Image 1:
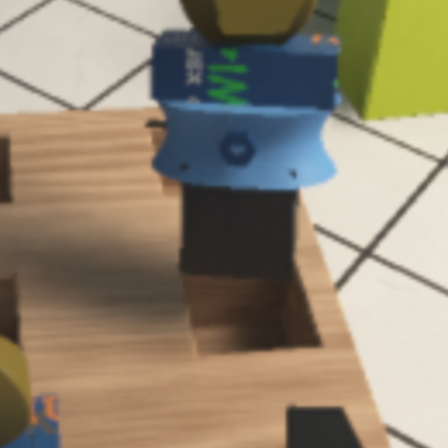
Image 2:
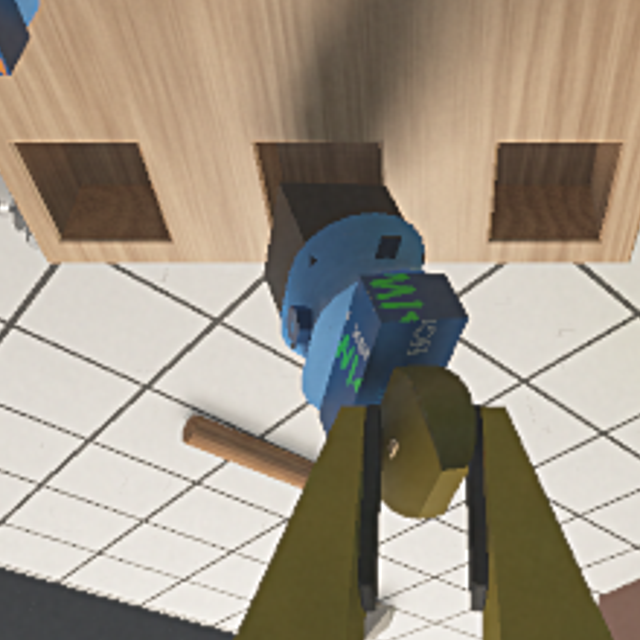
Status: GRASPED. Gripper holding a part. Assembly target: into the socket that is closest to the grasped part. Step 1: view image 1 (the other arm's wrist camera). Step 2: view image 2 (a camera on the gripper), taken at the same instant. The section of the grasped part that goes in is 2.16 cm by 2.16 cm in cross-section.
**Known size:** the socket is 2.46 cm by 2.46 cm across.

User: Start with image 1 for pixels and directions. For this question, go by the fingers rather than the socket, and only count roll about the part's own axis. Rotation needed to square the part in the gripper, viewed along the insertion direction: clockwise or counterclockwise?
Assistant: Counterclockwise
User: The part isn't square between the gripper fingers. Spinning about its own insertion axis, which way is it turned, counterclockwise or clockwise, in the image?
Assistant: clockwise
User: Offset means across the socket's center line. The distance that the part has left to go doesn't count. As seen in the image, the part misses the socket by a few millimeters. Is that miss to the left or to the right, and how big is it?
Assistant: To the left, 2.4 mm
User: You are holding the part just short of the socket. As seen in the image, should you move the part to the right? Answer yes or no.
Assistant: Yes
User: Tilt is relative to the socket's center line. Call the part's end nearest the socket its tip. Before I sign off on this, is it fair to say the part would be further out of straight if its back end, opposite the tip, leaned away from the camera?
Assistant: Yes
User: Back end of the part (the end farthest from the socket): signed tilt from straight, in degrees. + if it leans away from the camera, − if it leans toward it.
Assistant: 20°
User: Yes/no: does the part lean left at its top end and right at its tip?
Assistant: yes
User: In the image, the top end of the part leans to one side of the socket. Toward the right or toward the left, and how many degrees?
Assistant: Toward the left, 5°
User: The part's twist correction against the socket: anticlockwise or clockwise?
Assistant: The twist correction is anticlockwise.
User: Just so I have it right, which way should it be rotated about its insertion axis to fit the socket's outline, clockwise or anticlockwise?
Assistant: Anticlockwise
